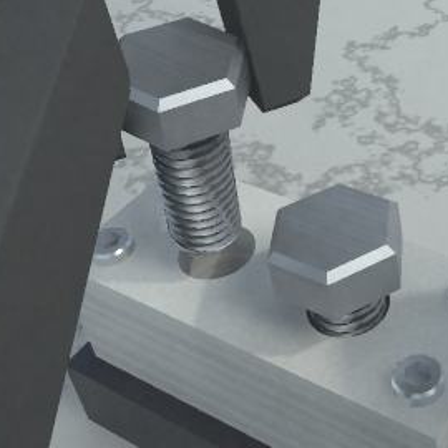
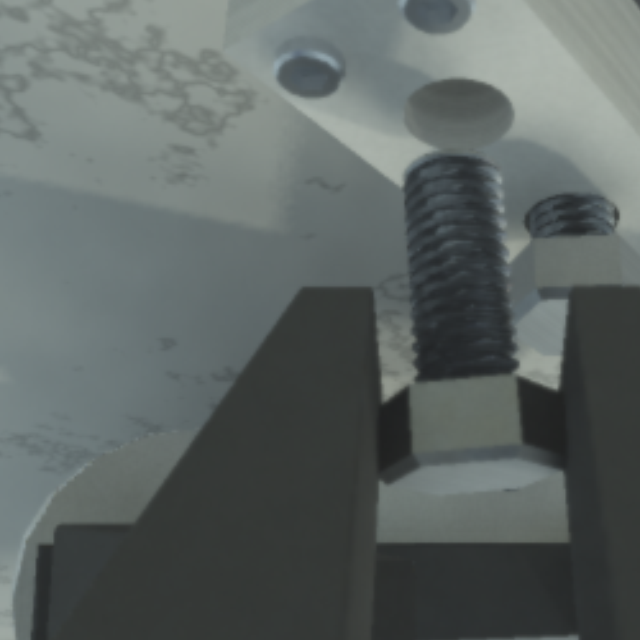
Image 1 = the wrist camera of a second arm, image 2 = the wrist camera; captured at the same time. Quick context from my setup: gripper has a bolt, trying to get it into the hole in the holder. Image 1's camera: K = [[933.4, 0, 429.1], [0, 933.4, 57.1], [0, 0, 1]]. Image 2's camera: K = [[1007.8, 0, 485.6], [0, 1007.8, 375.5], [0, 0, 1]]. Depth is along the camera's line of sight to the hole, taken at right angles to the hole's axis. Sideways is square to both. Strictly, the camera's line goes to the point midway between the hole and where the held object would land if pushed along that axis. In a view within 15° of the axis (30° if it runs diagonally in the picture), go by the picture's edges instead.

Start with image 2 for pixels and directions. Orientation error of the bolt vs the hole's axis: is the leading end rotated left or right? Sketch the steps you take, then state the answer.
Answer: Leading end at [452, 172]
30 mm back along its center line: [474, 472]
If it were straight, that would be at [453, 461]
The difference has a component of 20.9 px right
At about 11.43 px/mm, that's 20.9 / 11.43 = 1.8 mm
Its tail end leans asin(1.8 / 30) = 3° that way, so its leading end points left
=> Left
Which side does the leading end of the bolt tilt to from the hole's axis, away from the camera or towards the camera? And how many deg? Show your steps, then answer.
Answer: If it were straight, the bolt would be seen about 54° from end-on
It's seen about 62° from end-on
Its tail end leans 62 - 54 = 8° away from the camera, so its leading end points towards the camera
=> Towards, 8°
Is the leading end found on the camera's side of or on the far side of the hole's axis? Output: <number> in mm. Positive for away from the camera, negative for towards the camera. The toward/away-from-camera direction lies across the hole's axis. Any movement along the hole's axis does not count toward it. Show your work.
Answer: Image 2: leading end at [452, 172], hole at [458, 116]
Image 1: leading end at [206, 229], hole at [216, 250]
Let g be the gap along the axis, d the offset away from image 2's camera, and s the offset to the right in image 2
s ≈ -0.7 mm
In image 2 it looks 5.3 mm out along the axis: 0.78 g + 0.63 d = 5.3
In image 1 it looks 3.2 mm out along the axis: 0.75 g - 0.66 d + 0.04 s = 3.2
Solving: g = 5.6 mm, d = 1.5 mm
=> 1.5
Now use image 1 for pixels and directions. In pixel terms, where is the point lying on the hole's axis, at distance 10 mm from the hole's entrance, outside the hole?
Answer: [201, 197]
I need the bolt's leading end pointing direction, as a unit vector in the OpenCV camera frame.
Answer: [-0.03, 0.79, 0.62]
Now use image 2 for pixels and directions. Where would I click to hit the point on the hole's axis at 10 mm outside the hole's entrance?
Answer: [459, 201]
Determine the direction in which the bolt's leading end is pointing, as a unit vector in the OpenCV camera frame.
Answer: [-0.08, -0.95, 0.29]
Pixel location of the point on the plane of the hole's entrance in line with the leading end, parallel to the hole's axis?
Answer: [451, 125]
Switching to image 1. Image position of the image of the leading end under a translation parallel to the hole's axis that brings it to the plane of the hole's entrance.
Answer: [214, 258]
